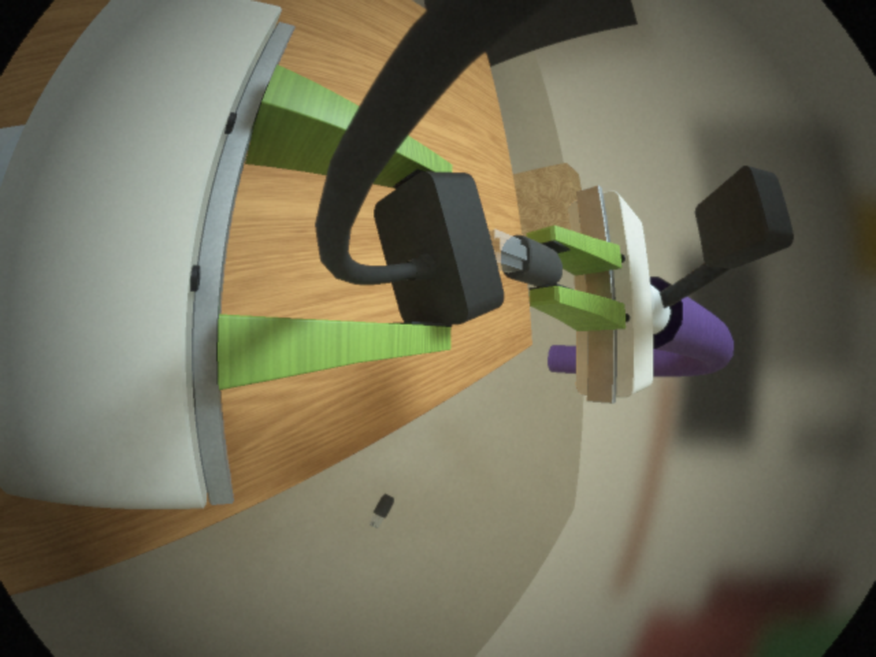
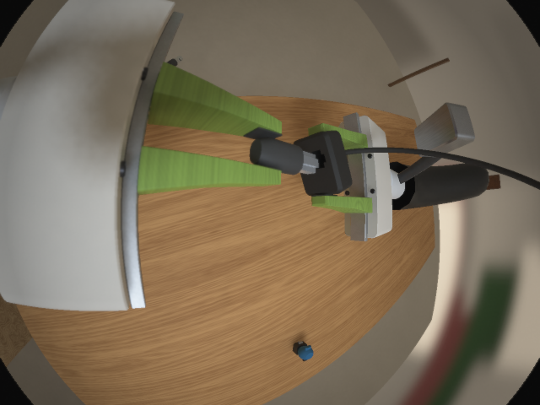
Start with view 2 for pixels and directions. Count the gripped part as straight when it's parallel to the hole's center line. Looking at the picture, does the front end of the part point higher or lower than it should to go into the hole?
lower
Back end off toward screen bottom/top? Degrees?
Toward screen top, 21°
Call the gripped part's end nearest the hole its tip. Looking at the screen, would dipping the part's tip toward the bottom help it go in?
No
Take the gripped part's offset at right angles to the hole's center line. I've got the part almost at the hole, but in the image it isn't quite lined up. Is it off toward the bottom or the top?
bottom
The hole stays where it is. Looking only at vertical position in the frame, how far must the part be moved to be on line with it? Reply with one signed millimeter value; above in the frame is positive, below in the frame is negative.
+1.8 mm
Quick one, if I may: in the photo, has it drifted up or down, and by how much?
Down, 1.8 mm
